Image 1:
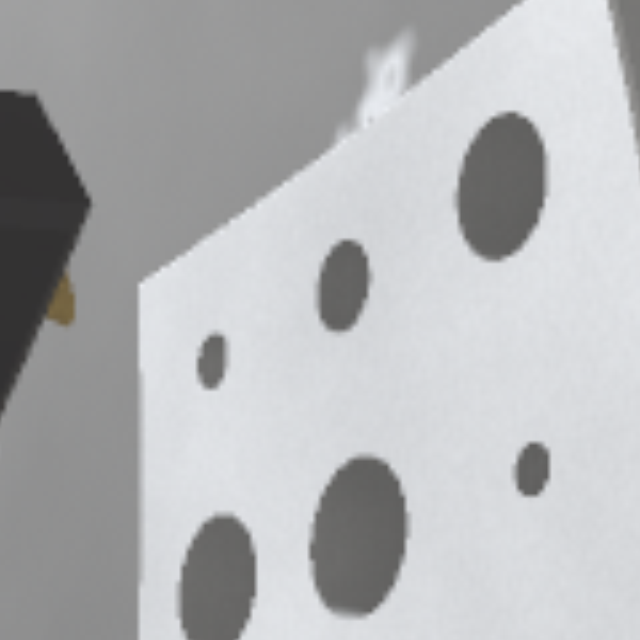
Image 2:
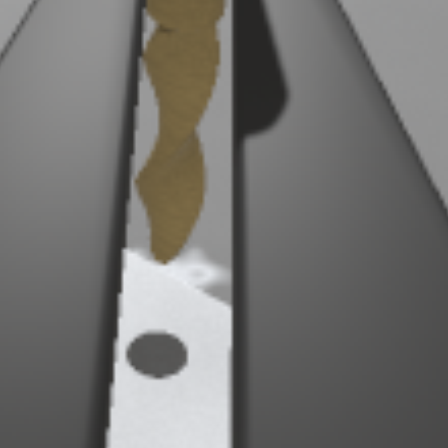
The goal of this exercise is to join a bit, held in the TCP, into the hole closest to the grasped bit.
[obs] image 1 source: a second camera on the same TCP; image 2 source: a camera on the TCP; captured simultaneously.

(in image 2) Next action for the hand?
Move the bit 3.5 mm farther from the camera. Then slide it straight in.
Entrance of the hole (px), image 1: (342, 286)
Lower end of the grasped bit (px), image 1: (59, 291)
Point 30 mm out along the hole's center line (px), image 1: (67, 264)
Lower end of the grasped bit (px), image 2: (165, 239)
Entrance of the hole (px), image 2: (157, 354)
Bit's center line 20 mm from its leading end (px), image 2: (174, 135)
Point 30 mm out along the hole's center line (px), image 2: (169, 228)
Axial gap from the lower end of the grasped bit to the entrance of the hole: 31.6 mm
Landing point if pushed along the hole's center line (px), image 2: (152, 372)
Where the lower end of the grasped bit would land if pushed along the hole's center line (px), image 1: (354, 312)

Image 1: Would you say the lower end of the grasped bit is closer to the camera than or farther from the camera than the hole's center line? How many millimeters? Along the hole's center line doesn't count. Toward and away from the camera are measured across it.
2.6 mm closer
